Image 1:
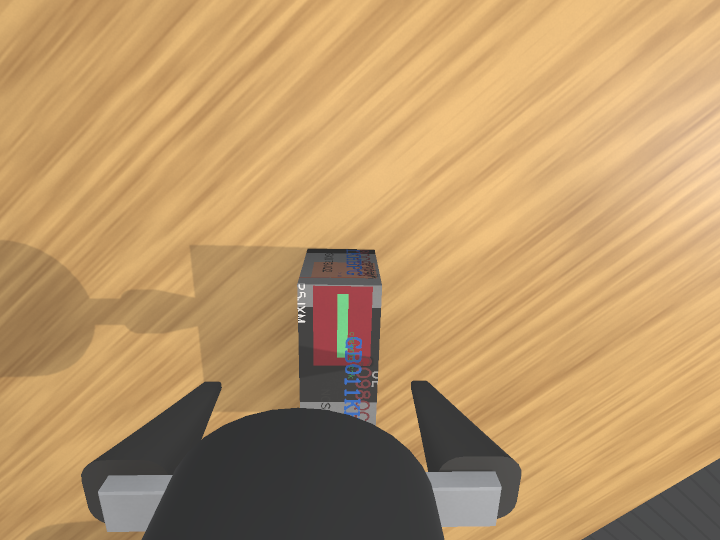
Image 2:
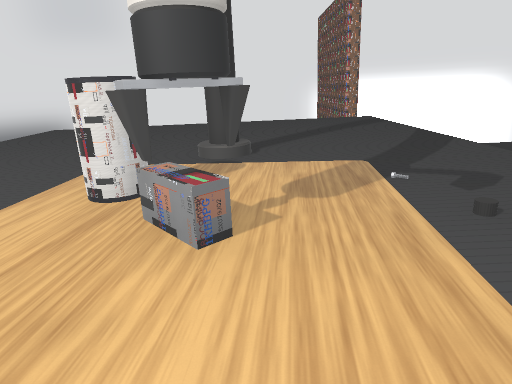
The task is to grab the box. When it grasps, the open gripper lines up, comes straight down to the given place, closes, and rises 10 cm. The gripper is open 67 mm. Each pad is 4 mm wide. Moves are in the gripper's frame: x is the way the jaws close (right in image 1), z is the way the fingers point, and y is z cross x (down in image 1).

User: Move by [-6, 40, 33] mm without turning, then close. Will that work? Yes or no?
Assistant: Yes

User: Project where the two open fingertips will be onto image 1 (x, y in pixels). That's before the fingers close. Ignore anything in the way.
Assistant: [234, 419] and [382, 418]

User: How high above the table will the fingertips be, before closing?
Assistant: 29 mm
